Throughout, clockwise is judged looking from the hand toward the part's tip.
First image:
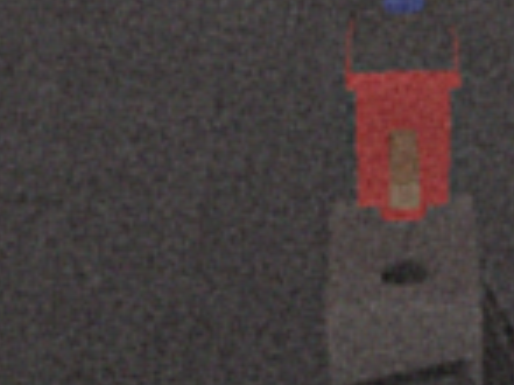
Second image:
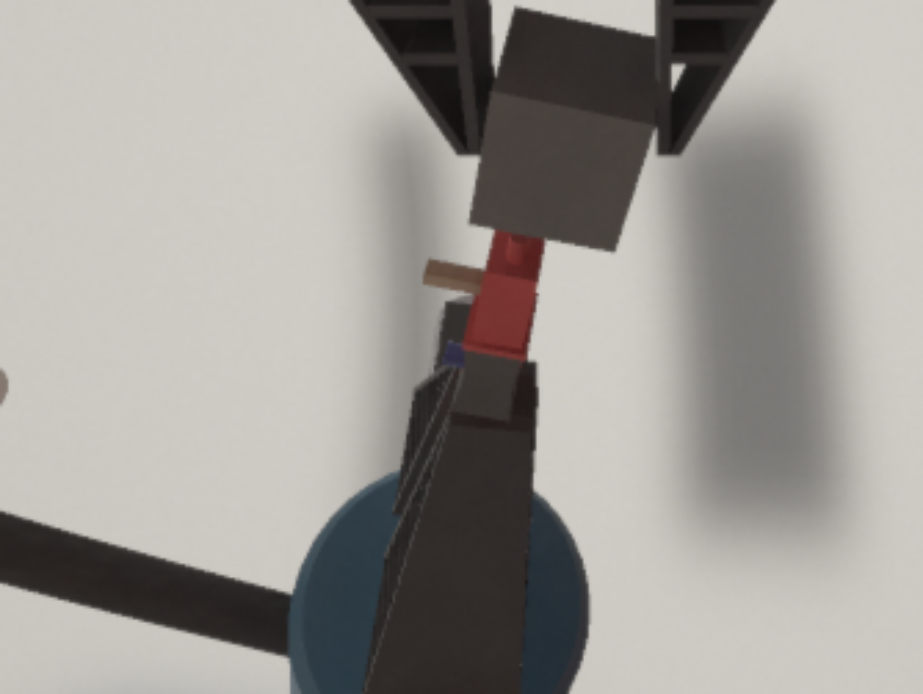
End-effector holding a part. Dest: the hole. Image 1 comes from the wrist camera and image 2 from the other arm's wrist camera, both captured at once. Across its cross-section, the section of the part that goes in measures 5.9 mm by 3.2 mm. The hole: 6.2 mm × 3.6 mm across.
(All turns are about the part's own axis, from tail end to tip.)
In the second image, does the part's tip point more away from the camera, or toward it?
toward
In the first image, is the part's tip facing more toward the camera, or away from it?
away
